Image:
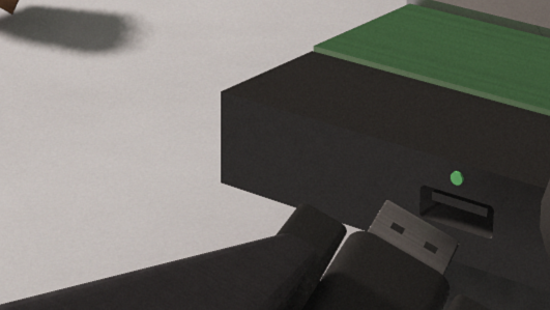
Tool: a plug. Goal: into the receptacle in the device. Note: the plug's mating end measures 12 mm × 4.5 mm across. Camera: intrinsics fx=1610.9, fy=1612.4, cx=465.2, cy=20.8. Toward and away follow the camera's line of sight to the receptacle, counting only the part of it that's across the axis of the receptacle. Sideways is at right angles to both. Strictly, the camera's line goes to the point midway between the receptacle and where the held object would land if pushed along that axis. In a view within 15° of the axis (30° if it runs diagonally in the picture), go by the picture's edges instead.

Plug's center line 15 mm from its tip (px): (389, 281)
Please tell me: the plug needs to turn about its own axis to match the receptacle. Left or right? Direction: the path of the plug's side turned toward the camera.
Left
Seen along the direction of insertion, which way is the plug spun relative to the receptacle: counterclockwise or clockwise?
It's spun clockwise.
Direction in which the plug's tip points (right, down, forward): [0.22, -0.32, 0.92]
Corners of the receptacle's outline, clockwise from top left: (420, 183), (494, 206), (492, 239), (419, 216)
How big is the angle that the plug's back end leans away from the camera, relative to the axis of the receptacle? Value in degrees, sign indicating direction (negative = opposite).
-14
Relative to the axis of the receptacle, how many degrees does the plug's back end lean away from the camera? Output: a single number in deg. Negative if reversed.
-14
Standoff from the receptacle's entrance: 10.7 mm
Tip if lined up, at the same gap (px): (415, 237)
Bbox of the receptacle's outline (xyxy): [419, 183, 494, 239]
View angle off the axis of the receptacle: 39°
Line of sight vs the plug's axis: 30°
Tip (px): (417, 231)
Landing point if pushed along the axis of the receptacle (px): (457, 205)
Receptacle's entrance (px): (456, 211)
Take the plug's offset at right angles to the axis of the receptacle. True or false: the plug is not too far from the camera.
True
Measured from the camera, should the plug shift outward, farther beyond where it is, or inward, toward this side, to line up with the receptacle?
Outward
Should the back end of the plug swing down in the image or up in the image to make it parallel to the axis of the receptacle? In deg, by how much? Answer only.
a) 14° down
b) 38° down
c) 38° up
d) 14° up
d
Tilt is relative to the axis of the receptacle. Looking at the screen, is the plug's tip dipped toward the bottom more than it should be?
No
